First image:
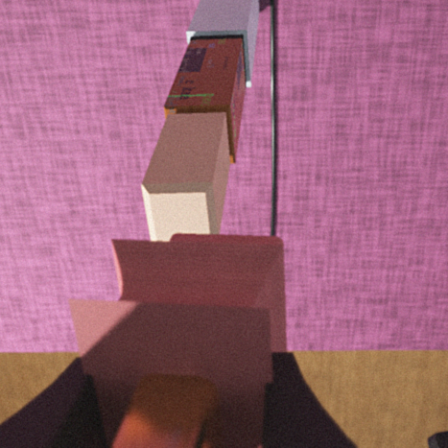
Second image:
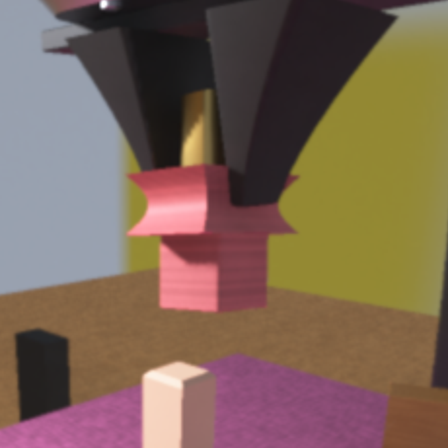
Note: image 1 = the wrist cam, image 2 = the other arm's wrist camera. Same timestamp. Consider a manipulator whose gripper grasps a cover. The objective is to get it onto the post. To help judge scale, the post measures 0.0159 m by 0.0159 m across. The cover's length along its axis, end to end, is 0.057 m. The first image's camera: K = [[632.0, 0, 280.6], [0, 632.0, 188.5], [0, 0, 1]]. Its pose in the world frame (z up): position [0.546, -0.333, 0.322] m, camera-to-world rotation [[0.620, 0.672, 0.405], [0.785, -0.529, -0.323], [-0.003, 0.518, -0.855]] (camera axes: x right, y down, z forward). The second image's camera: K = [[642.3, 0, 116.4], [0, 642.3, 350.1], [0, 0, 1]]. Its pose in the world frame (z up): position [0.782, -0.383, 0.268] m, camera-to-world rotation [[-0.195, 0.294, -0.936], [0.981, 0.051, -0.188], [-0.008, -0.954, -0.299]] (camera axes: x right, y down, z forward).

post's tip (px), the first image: (180, 217)
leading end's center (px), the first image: (230, 282)
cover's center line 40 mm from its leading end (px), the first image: (175, 442)
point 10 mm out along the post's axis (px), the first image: (173, 243)
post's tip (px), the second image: (179, 370)
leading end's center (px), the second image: (213, 307)
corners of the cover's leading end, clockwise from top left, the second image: (158, 308), (208, 303), (269, 307), (219, 312)
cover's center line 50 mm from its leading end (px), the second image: (215, 123)
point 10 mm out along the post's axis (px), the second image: (180, 339)
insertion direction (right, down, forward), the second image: [0.01, 0.95, 0.30]
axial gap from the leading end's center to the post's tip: 22.4 mm
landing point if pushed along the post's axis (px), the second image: (210, 382)
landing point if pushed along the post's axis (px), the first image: (237, 218)
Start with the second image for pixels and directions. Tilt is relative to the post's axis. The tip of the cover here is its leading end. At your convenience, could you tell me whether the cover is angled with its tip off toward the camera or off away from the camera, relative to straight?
Toward
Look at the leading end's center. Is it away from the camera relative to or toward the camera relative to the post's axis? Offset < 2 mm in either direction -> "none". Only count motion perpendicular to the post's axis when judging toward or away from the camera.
toward
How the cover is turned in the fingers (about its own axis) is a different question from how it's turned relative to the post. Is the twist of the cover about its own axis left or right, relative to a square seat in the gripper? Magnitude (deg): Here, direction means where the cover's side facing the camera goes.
0°
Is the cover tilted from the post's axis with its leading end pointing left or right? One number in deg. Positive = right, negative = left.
1
